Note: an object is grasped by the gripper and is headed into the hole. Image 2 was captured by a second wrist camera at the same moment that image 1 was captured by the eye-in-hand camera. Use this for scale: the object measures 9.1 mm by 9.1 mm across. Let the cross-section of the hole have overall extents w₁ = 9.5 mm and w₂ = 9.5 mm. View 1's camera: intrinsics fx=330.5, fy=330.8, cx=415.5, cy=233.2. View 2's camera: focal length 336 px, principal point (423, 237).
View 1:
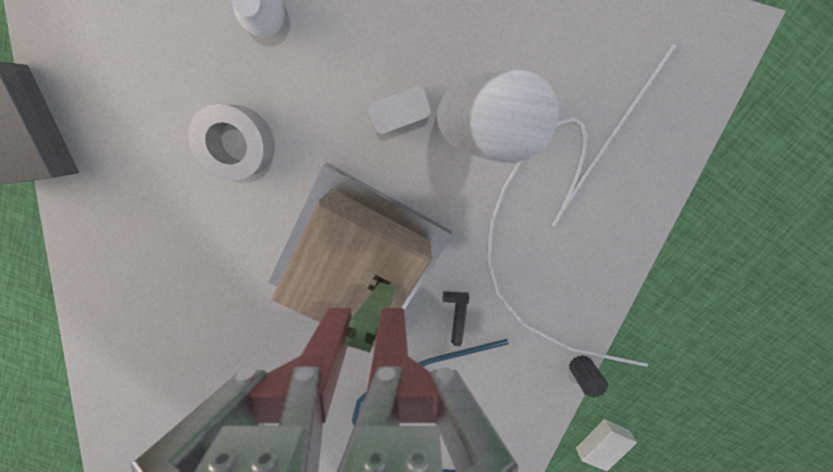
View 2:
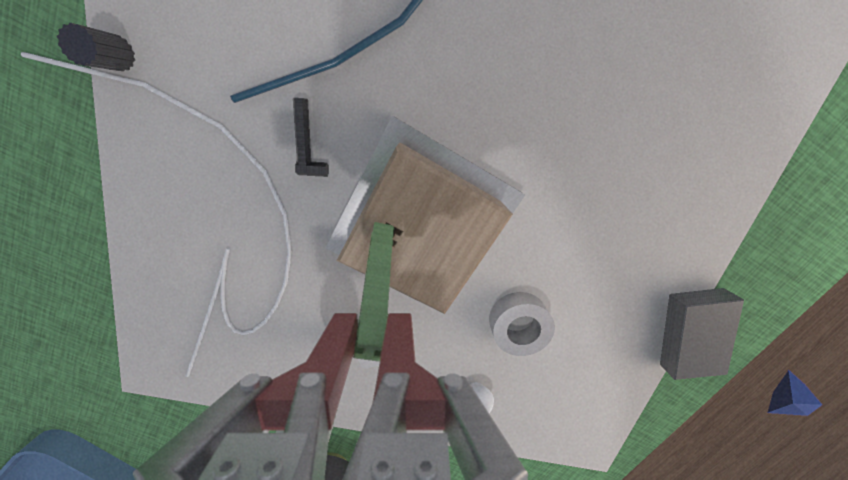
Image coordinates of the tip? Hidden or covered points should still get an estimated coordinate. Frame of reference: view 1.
(385, 292)
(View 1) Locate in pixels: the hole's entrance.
(379, 285)
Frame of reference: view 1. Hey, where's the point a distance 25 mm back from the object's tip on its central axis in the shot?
(378, 304)
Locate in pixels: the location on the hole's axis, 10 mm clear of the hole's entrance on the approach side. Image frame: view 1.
(377, 295)
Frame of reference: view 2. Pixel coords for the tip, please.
(382, 230)
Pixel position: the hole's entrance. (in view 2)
(389, 234)
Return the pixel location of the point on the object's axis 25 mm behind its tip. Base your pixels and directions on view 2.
(378, 266)
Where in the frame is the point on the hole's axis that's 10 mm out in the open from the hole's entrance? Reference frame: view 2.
(387, 242)
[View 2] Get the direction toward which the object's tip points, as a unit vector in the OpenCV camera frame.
[-0.03, -0.61, 0.79]
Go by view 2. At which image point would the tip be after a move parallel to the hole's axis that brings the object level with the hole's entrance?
(382, 229)
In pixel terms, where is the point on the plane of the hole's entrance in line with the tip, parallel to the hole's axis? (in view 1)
(386, 290)
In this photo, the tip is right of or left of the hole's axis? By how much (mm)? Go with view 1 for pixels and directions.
4.0 mm right
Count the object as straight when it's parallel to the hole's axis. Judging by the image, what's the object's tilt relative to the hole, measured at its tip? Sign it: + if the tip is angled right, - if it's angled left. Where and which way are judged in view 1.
5°
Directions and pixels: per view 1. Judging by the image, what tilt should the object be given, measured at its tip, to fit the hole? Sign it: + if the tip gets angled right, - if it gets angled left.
-5°
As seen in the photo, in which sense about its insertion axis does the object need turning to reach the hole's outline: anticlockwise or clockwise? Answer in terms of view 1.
clockwise
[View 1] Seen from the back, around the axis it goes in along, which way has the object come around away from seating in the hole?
Counterclockwise
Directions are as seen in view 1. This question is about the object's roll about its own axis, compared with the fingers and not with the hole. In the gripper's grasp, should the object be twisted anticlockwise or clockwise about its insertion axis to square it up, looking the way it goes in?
Anticlockwise
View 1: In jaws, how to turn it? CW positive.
-16°
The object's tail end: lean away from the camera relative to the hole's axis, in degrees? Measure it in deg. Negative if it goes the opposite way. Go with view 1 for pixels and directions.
-17
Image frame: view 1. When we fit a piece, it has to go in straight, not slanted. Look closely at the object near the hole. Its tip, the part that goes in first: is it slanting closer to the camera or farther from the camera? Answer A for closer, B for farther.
B
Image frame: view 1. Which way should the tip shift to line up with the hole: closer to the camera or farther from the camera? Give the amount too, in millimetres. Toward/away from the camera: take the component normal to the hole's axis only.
2.2 mm closer
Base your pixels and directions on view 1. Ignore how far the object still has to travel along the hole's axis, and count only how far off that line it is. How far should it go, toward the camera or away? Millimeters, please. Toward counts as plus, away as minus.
+2.2 mm
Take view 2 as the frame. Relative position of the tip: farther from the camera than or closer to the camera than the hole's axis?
Closer
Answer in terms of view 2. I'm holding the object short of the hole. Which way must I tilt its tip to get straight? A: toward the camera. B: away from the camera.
B
